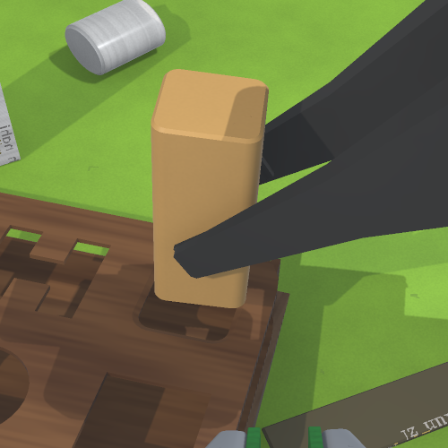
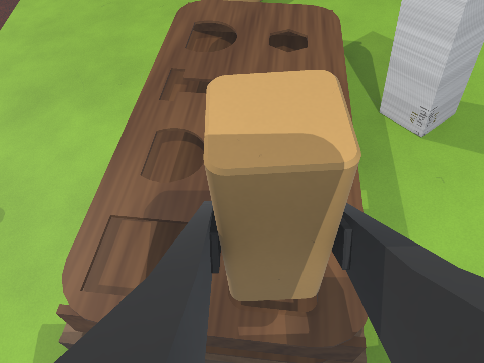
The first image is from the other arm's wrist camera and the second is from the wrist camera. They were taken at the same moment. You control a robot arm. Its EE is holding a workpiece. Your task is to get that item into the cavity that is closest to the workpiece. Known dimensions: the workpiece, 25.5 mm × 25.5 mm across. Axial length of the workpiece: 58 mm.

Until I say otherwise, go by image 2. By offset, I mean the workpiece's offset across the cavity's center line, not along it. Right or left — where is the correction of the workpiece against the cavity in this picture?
Right
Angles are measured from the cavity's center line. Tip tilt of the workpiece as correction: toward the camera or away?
As correction, the tip should be tilted 2° toward the camera.
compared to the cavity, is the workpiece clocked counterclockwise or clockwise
counterclockwise
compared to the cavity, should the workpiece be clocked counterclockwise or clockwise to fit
clockwise
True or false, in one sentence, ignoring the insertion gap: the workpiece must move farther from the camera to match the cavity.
True, it must move farther from the camera.
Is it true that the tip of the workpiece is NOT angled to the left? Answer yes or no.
yes
